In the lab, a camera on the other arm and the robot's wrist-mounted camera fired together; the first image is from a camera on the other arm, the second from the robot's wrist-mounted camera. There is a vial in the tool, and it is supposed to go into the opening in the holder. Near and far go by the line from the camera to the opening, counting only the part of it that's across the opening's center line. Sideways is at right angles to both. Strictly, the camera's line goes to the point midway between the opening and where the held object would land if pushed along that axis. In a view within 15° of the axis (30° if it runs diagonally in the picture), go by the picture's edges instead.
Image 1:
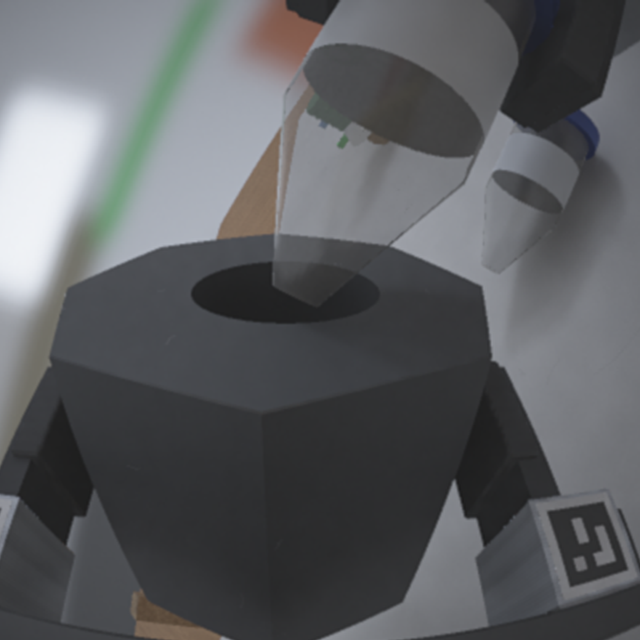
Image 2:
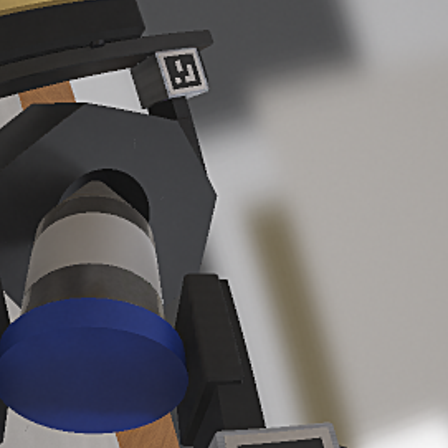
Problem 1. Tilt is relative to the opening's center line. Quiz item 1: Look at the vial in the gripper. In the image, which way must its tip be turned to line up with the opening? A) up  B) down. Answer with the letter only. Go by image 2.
B
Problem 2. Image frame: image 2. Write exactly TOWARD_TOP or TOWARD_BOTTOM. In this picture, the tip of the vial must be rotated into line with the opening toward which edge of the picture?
TOWARD_BOTTOM
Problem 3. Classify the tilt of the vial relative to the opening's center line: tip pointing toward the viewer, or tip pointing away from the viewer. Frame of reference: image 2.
Away
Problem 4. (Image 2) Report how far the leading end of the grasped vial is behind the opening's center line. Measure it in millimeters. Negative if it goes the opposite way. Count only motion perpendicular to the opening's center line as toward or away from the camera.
-8
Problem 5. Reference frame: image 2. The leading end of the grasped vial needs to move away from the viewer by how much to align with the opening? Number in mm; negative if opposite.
8
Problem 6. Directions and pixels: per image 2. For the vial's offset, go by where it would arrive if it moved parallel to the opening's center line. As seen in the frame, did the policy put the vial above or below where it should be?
Above
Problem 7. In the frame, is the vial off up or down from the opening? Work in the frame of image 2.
up
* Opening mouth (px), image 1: [285, 285]
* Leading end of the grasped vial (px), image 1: [295, 295]
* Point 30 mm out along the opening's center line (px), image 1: [285, 86]
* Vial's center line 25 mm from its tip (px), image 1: [377, 133]
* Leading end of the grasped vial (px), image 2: [95, 191]
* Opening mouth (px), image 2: [104, 220]
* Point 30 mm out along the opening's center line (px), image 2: [158, 255]
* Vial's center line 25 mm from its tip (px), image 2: [94, 250]
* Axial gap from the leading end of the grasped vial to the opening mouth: 2 mm
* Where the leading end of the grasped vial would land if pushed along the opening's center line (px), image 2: [93, 190]
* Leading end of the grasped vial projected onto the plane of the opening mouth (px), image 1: [294, 308]
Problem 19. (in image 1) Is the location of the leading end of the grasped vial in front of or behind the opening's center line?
In front
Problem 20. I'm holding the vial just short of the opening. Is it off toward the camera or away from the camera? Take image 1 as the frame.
It's off toward the camera.
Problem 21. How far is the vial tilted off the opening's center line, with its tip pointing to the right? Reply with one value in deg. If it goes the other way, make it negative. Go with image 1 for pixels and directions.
-25
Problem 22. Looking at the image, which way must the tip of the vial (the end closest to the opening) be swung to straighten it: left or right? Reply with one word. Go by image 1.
right
